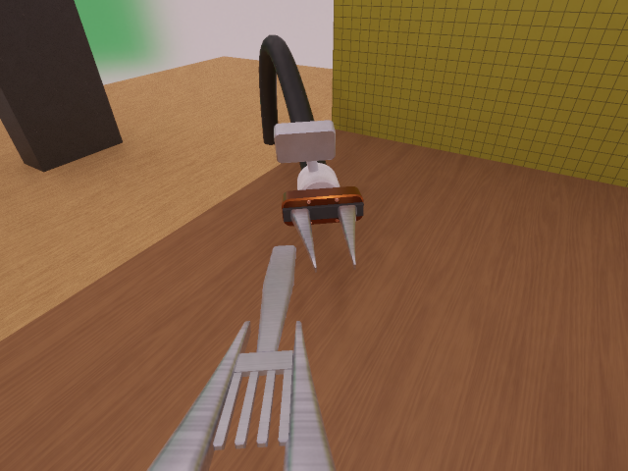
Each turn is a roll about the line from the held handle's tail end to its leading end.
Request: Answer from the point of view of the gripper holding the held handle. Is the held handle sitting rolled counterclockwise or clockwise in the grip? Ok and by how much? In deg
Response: 2.9° counterclockwise
